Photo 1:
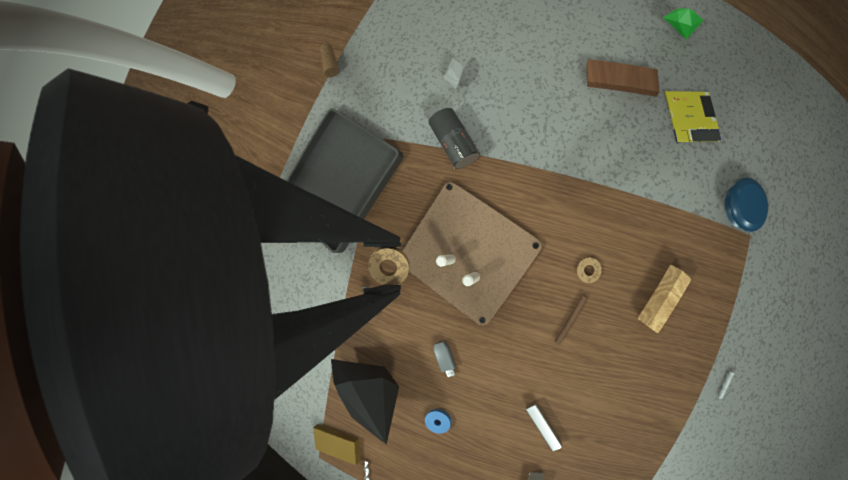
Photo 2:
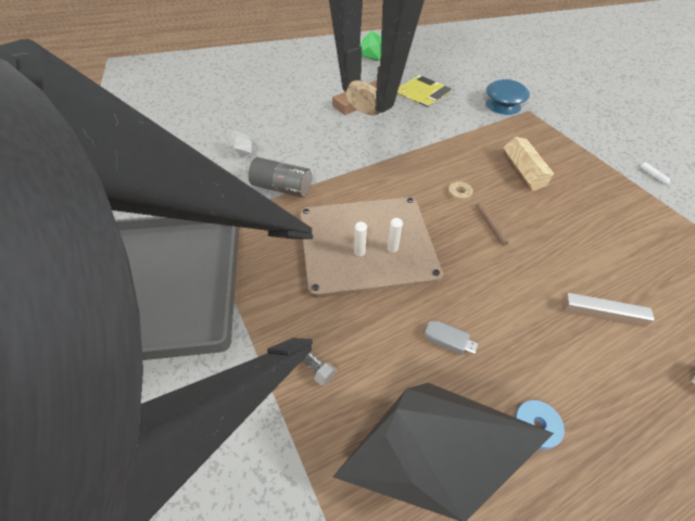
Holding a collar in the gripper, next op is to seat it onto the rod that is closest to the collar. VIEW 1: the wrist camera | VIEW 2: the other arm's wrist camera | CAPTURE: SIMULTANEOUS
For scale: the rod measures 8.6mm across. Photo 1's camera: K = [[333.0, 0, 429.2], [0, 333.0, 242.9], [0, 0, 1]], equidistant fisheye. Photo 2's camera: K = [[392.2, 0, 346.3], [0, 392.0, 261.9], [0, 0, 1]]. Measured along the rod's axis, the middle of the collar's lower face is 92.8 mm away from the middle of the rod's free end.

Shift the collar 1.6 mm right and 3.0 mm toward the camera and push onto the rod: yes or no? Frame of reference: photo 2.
No. Swing the collar's back end 25 degrees left and 3 degrees away from the camera, pivoting on its leading end. Then make that move, and guide it straight on.
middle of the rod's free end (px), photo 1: [440, 261]
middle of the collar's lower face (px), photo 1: [389, 264]
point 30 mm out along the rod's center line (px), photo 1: [427, 263]
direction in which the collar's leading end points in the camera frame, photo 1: [0.06, -0.34, 0.94]
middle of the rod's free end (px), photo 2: [360, 225]
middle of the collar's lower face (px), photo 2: [363, 101]
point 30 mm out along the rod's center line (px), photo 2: [362, 193]
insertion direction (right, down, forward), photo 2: [0.00, 0.61, 0.79]
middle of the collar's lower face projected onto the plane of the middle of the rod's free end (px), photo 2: [358, 221]
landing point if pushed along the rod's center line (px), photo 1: [441, 256]
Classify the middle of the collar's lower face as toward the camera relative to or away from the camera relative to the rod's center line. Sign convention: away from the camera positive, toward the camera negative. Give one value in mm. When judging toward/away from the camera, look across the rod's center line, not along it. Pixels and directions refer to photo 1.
-1.6
